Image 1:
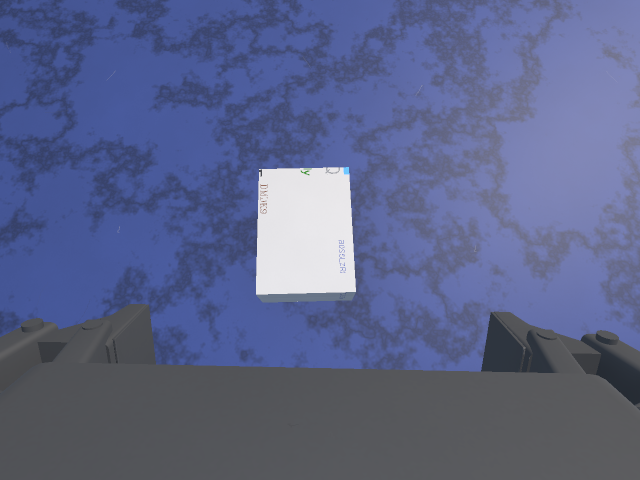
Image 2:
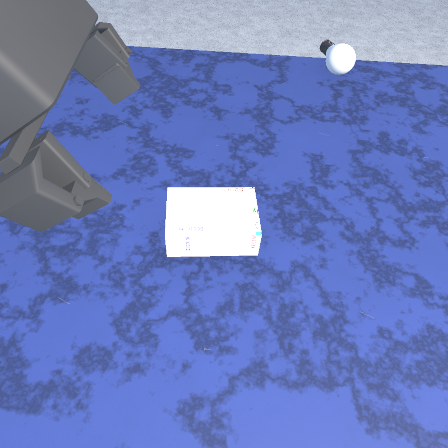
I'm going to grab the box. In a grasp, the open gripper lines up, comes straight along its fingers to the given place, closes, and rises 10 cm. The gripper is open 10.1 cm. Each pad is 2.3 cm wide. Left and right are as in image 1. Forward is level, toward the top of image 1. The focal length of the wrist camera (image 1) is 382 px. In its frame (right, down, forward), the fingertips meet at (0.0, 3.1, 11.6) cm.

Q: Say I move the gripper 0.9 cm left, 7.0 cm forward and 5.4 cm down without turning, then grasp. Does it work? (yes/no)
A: no

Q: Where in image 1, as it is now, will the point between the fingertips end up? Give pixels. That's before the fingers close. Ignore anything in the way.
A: (300, 203)

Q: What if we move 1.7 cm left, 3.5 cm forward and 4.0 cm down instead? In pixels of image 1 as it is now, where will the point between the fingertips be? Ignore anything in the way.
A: (278, 264)

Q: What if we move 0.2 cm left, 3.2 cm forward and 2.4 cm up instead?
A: (312, 214)
